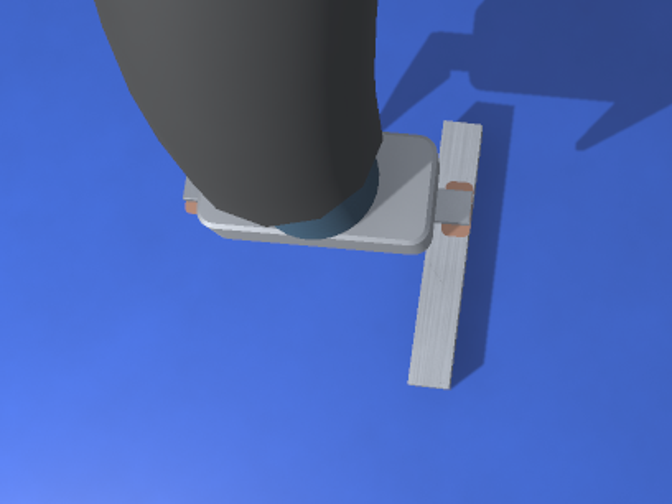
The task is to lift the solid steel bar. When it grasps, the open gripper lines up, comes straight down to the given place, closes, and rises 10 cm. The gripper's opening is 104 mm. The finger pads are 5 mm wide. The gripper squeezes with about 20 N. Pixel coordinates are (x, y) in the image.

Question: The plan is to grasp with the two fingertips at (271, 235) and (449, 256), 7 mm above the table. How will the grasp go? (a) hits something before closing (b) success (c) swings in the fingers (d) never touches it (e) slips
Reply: a
